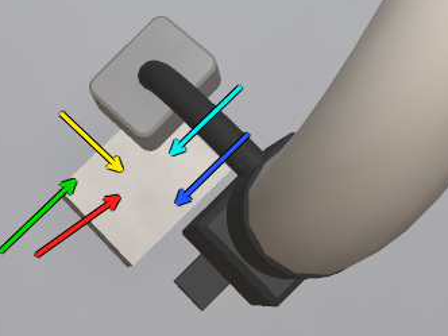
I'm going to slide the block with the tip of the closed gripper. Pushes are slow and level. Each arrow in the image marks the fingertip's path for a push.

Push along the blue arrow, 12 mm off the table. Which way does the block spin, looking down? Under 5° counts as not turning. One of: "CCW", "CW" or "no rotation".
CW
